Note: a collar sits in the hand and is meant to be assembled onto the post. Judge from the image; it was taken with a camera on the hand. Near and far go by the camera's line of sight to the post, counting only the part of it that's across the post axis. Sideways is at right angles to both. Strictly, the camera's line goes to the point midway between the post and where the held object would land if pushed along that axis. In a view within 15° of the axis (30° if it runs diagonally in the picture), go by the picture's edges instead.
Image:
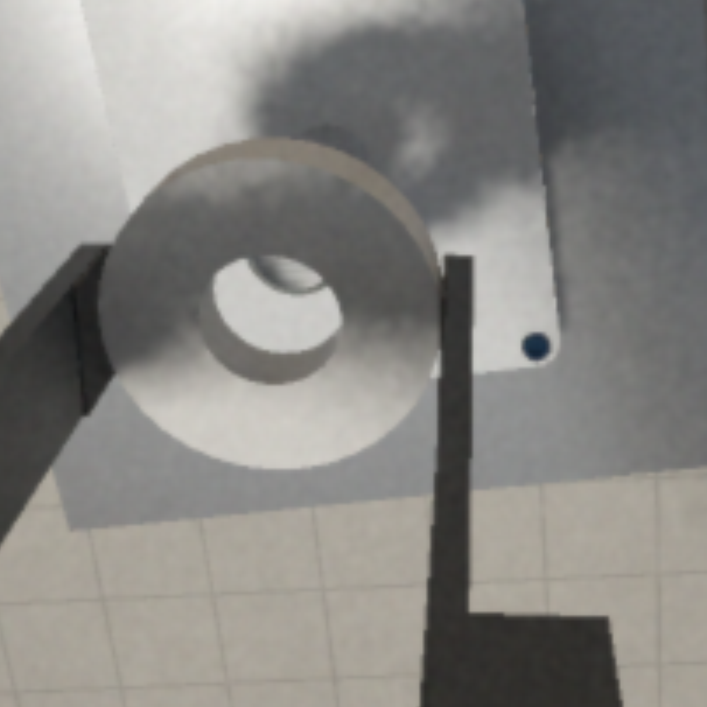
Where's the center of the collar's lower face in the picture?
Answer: (281, 292)

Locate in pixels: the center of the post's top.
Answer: (293, 252)

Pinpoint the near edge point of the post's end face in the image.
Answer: (307, 217)

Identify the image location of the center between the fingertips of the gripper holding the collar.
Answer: (279, 310)

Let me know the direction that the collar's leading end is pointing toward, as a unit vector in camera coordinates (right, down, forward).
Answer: [0.01, -0.33, 0.94]

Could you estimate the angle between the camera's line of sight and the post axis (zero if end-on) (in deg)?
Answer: 24

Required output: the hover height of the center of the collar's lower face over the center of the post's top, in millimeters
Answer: 17.2

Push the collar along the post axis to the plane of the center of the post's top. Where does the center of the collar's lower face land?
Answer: (298, 250)

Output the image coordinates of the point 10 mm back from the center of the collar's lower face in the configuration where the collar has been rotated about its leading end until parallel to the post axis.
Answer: (270, 320)
